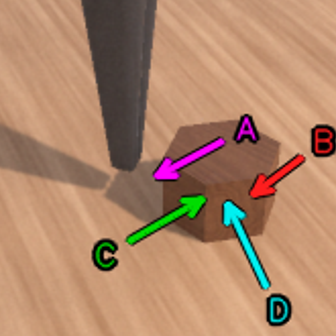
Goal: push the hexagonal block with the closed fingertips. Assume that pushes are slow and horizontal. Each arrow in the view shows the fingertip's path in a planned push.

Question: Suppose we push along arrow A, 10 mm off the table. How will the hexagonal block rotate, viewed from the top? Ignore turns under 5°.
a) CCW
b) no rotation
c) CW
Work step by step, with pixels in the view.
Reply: The push goes from (221, 141) to (157, 175).
In the view, it goes mostly left.
The center of mass is at (220, 180). Projected to the push's height, it's at (220, 188).
The push's line passes above the center of mass.
Pushing left, above the center of mass, turns it counterclockwise.
Answer: a
